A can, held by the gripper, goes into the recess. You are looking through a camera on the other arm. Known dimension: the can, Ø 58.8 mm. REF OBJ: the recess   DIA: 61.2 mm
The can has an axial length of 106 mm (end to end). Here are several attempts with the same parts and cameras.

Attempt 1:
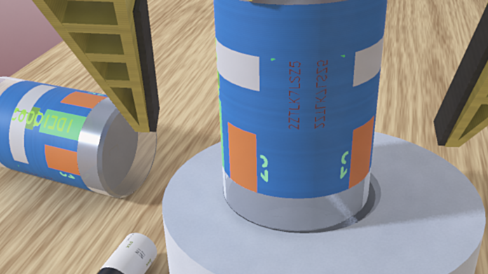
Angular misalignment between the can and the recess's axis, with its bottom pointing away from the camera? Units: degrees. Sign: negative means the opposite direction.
0
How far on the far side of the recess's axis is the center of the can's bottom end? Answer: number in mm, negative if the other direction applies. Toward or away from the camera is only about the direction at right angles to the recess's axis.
-4.2
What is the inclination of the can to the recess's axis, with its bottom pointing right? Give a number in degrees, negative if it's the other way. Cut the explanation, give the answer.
0
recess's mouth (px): (300, 187)
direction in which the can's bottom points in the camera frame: [0.05, 0.85, 0.53]
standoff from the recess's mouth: 0.1 mm

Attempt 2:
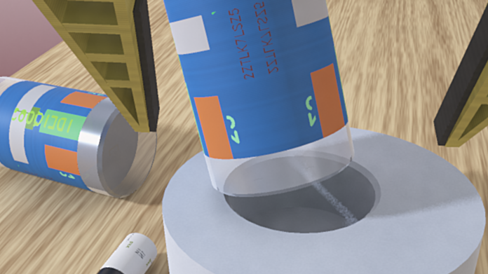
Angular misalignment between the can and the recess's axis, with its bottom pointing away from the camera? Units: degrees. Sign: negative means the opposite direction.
-13
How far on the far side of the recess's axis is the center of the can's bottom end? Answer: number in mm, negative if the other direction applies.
-2.6
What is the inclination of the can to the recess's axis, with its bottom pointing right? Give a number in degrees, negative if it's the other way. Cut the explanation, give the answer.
+13
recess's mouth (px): (300, 187)
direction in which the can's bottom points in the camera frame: [0.24, 0.93, 0.29]
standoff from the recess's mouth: 9.1 mm

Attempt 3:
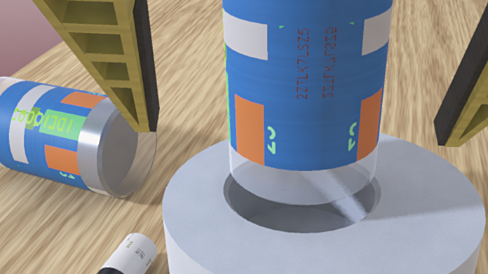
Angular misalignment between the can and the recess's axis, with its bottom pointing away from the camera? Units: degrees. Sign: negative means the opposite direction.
0
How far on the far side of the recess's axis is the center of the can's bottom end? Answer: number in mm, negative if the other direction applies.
0.0
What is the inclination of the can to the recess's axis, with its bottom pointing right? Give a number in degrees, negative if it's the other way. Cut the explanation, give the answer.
0
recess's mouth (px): (300, 187)
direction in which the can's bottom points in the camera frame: [0.05, 0.85, 0.53]
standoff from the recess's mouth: 9.2 mm
